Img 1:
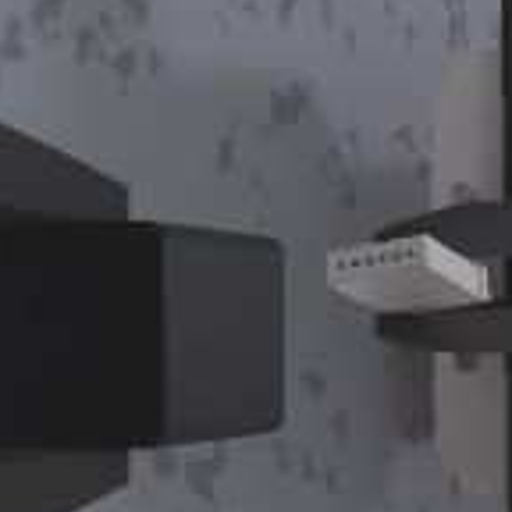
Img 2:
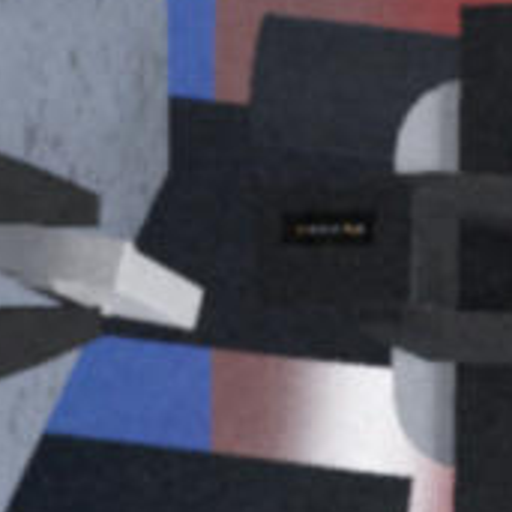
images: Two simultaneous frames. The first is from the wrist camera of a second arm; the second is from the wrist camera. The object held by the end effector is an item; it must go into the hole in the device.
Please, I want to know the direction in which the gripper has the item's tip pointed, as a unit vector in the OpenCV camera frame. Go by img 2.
[0.21, 0.17, 0.96]

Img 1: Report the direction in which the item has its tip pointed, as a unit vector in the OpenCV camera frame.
[-0.31, -0.16, -0.94]

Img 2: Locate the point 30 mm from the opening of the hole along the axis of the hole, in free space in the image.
(255, 212)

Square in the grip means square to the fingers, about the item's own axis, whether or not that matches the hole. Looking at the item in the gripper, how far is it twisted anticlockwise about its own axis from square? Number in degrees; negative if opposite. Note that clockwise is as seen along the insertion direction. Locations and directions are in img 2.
-9

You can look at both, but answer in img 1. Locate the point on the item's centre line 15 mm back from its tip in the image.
(415, 282)

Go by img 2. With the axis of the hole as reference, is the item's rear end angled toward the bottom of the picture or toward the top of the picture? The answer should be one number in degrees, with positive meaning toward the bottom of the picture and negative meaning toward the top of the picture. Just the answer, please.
-10

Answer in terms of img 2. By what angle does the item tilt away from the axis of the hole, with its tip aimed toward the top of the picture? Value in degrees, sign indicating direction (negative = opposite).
-10

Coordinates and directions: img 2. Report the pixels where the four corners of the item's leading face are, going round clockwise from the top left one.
(84, 269), (203, 290), (194, 329), (75, 306)

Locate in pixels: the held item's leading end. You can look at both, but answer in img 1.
(375, 259)

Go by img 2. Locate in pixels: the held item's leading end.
(138, 298)

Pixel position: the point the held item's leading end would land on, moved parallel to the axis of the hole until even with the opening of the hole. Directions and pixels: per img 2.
(324, 308)

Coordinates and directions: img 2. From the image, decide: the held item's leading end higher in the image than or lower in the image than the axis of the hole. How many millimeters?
13 mm lower

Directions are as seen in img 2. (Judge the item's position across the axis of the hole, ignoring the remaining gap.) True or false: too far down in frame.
True

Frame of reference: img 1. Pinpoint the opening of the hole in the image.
(153, 359)

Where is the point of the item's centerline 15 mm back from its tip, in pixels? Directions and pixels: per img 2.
(81, 270)

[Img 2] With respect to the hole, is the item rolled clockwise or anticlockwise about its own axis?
clockwise

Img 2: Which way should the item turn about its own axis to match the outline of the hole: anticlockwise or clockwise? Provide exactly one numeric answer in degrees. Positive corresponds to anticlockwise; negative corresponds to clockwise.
9

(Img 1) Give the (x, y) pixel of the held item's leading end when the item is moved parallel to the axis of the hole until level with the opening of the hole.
(150, 233)

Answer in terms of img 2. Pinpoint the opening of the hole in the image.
(327, 228)

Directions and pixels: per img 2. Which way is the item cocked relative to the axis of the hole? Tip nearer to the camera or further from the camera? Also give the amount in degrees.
1° further

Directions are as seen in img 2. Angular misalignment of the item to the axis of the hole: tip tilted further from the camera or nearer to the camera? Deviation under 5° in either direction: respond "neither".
neither

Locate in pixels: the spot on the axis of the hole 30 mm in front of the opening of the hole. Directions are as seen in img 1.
(273, 355)
